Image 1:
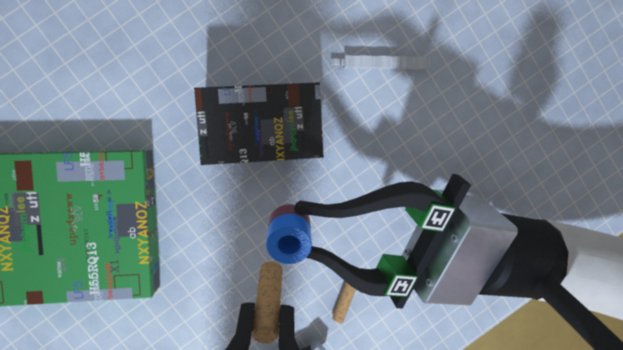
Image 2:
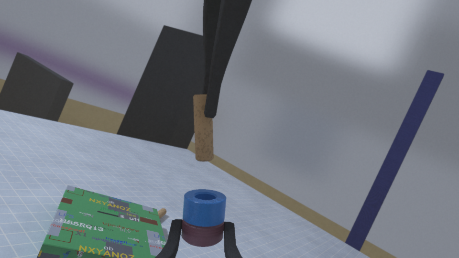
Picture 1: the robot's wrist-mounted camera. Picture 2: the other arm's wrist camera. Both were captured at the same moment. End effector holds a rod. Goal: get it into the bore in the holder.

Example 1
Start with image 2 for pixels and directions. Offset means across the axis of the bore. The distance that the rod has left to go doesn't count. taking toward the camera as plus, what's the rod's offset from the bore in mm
-7.5 mm
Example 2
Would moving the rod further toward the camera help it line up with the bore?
Yes
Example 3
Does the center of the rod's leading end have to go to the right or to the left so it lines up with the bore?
right
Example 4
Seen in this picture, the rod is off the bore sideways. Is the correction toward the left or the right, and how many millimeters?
Toward the right, 2.0 mm
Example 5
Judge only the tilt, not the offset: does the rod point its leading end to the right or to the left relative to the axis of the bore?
right
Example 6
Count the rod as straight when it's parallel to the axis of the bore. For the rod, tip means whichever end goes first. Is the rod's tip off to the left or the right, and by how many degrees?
The right, 6°
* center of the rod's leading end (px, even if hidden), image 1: (271, 268)
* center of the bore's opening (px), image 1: (289, 246)
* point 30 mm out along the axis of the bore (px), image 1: (287, 285)
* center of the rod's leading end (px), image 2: (204, 159)
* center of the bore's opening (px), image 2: (205, 195)
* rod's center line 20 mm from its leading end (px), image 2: (203, 124)
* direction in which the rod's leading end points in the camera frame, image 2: [0.02, 0.99, 0.13]
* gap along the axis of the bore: 18.2 mm
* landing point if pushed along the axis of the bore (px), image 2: (202, 191)
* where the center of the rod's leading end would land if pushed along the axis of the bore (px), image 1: (273, 245)
